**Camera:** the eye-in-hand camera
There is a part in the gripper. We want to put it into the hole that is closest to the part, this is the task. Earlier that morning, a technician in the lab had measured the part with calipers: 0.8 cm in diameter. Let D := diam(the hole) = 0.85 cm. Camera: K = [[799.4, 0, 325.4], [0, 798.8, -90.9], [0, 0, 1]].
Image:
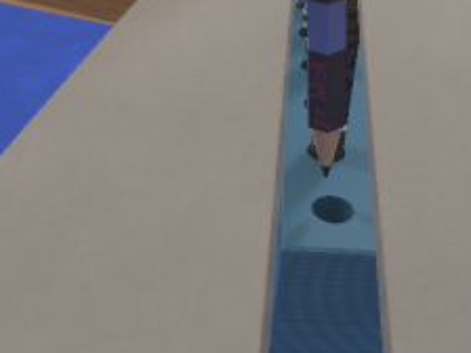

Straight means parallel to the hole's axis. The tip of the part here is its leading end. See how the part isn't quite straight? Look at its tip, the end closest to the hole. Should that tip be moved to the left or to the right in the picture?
Left
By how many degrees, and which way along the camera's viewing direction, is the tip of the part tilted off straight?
6° away from the camera
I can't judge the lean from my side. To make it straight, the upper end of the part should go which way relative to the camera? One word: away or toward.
away
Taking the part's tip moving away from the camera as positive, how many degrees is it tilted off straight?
6°
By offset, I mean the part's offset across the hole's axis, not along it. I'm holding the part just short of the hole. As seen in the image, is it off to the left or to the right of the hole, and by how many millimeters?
To the left, 2.2 mm
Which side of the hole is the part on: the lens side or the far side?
the far side
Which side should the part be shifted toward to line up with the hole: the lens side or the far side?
the lens side
